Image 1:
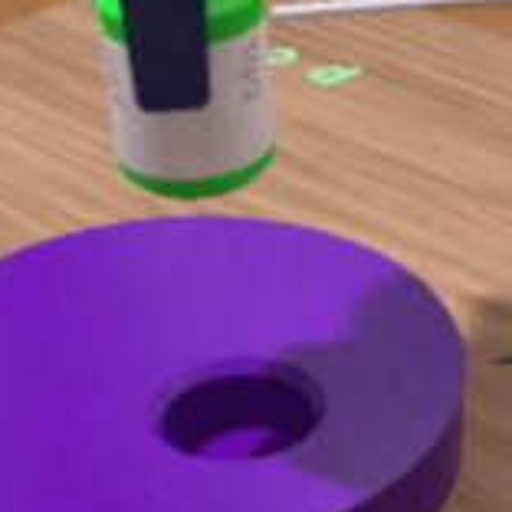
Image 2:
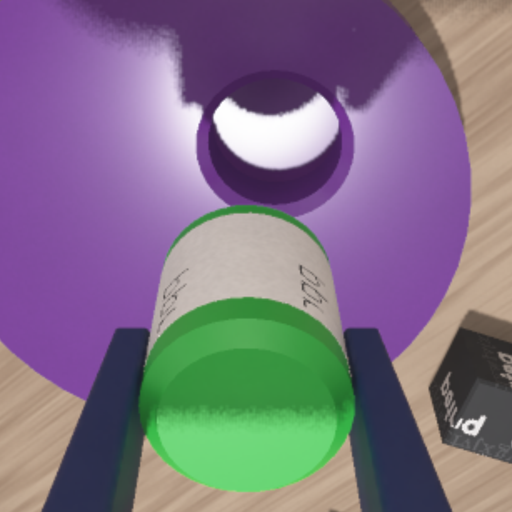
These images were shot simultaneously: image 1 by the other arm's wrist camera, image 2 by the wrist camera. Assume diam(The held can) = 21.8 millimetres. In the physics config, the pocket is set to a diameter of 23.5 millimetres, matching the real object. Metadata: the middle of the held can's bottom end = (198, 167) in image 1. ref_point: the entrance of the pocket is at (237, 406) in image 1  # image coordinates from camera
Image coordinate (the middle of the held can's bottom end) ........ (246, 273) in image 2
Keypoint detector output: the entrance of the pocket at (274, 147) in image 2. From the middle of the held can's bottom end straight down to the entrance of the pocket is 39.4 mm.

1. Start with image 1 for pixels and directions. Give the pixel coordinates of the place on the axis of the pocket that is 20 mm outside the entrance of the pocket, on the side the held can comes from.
(228, 295)
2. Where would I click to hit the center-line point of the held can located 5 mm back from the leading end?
(195, 136)
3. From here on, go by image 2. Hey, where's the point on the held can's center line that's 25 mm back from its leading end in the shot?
(246, 395)
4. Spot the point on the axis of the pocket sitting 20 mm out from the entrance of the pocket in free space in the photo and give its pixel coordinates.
(273, 193)
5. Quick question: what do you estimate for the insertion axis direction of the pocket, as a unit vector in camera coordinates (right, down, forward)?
[0.04, -0.39, 0.92]
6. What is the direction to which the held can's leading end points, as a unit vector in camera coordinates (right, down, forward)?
[0.00, -0.41, 0.91]
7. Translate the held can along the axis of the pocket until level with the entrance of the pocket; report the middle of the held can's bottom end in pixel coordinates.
(256, 163)
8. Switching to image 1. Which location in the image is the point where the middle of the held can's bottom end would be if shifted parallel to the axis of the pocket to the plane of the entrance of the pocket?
(217, 396)
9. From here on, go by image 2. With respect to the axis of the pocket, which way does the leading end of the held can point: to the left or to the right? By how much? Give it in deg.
Left, 3°
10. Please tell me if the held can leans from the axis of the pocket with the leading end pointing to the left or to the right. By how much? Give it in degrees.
Left, 3°
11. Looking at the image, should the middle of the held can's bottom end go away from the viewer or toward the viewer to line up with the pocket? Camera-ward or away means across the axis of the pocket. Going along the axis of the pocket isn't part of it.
Toward
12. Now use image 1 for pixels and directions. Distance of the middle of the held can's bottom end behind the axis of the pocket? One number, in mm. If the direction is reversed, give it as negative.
3
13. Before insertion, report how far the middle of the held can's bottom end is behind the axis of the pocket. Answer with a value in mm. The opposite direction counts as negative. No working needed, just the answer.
3
